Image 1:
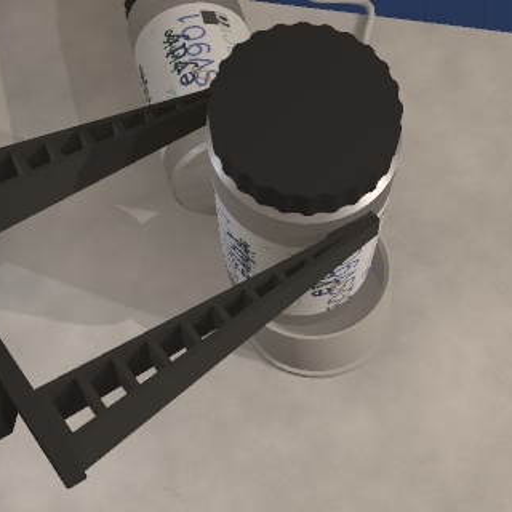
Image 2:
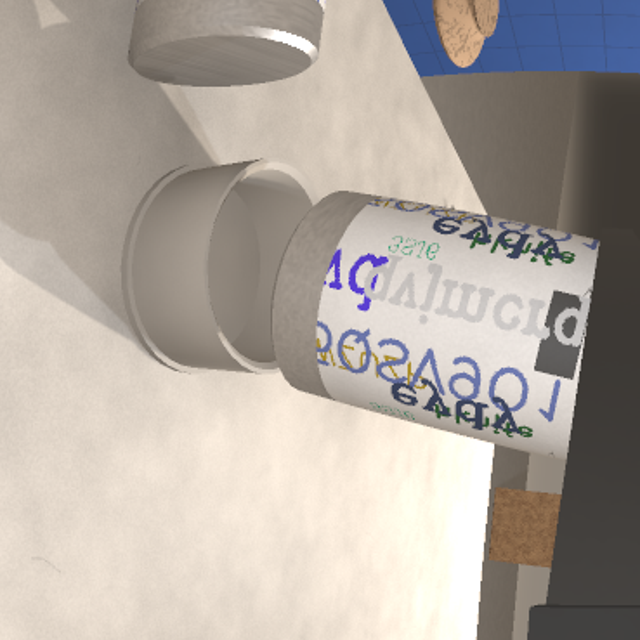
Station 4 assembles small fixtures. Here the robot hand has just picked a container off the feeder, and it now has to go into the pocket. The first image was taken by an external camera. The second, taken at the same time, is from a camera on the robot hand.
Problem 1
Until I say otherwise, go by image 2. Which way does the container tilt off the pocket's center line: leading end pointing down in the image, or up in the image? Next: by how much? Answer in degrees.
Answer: up, 10 deg
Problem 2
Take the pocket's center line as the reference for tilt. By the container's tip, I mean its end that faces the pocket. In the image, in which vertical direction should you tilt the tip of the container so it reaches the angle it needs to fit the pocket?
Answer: Down
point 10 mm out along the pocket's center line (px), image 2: [302, 265]
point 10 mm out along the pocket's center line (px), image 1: [312, 256]
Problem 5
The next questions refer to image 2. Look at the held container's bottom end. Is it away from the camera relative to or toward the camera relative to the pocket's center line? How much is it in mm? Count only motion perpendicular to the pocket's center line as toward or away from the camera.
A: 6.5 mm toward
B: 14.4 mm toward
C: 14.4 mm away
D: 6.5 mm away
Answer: A
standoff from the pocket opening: 22.5 mm
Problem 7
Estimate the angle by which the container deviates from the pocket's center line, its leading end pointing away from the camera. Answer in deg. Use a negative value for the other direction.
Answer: -4
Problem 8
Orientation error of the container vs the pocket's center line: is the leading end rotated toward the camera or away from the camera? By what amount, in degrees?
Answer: toward, 4 deg
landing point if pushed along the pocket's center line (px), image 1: [302, 286]
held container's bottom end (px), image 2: [323, 290]
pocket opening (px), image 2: [277, 265]
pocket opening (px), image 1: [314, 268]
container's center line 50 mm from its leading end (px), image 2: [488, 328]
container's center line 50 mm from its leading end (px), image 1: [300, 204]
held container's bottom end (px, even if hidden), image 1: [298, 258]
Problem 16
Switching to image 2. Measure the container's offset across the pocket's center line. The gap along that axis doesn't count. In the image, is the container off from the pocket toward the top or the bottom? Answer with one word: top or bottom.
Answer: bottom
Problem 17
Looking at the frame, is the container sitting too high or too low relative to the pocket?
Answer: Too low
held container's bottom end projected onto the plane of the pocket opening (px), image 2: [264, 290]
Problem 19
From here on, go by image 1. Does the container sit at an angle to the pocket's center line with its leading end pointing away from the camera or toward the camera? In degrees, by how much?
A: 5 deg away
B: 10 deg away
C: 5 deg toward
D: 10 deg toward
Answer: B
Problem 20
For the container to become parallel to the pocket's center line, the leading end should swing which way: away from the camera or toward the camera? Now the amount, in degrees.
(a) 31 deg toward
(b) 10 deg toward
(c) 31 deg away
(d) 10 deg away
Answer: b
